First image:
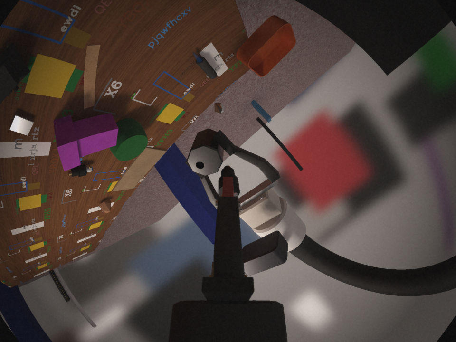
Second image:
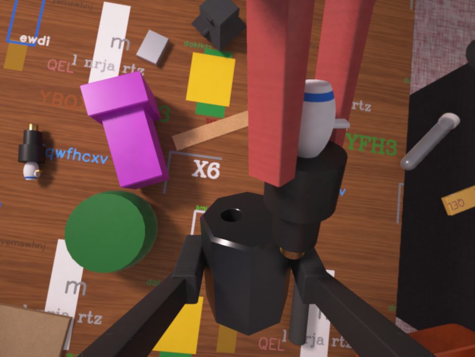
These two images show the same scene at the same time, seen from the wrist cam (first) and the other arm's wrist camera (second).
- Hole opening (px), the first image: [200, 165]
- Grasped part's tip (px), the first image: [227, 168]
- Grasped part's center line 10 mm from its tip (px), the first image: [227, 173]
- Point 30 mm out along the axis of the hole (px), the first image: [195, 181]
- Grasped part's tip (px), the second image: [292, 250]
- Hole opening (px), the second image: [231, 214]
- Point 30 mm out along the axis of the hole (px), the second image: [231, 148]
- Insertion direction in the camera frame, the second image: [0.00, 0.89, 0.46]
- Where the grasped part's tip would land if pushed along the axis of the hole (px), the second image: [291, 254]
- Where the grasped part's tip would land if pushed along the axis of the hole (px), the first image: [227, 167]
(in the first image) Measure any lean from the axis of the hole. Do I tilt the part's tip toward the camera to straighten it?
No.
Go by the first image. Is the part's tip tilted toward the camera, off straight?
Yes.
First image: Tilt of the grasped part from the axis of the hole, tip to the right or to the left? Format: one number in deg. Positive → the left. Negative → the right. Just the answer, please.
3
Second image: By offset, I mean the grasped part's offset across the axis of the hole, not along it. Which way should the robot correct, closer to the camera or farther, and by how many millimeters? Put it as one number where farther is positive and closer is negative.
+21.0 mm
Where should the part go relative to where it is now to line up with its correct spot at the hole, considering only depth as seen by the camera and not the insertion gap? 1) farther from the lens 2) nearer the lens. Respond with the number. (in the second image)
1
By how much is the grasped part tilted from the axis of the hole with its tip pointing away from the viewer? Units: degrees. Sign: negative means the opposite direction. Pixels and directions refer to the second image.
5
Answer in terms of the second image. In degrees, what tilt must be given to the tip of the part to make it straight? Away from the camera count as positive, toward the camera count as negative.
-5°
